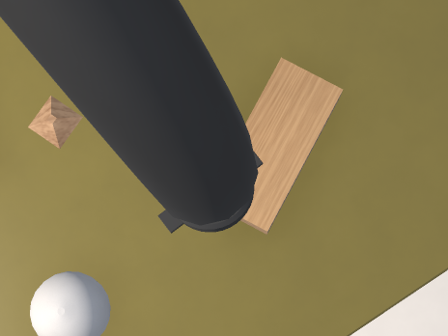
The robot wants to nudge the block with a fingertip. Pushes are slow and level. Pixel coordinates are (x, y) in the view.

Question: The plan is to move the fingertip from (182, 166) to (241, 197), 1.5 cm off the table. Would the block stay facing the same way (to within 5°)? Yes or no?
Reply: No
